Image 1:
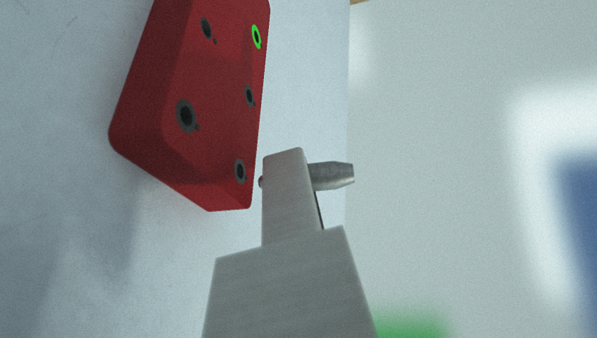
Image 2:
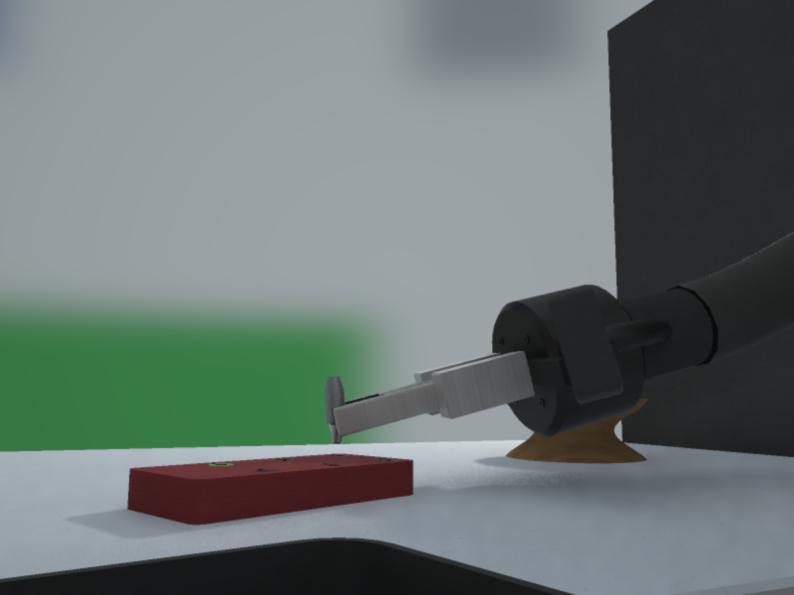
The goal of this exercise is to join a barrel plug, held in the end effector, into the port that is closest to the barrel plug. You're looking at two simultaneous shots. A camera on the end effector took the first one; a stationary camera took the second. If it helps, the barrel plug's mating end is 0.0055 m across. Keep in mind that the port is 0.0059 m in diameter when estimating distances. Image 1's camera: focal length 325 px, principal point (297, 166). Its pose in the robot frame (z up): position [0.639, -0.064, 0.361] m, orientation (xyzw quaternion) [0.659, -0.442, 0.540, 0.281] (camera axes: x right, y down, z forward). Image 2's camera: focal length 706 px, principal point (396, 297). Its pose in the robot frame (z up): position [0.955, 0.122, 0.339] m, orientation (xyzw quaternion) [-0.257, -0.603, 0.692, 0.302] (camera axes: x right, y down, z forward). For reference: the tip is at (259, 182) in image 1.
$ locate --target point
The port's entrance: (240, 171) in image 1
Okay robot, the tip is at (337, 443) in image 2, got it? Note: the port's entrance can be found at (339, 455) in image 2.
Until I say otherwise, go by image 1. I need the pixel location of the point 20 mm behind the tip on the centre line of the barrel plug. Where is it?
(310, 177)

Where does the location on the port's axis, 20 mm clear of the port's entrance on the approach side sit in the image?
(289, 165)

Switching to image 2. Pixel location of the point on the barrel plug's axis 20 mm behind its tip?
(335, 406)

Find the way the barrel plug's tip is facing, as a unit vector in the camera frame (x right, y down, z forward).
[0.06, 0.99, -0.16]

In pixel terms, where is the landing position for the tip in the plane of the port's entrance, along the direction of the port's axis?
(336, 455)

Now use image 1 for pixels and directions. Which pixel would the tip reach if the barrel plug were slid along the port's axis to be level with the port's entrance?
(245, 184)

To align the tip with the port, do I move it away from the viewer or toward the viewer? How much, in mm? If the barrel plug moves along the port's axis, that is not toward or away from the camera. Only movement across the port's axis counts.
3.7 mm toward

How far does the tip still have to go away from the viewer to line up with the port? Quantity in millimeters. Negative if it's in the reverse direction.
-3.7

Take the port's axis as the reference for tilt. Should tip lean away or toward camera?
away

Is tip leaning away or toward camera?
toward

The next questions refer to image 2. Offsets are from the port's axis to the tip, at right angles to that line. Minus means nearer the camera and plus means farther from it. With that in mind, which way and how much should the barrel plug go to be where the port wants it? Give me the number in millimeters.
-6.1 mm

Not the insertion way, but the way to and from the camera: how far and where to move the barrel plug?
6.1 mm closer to the camera
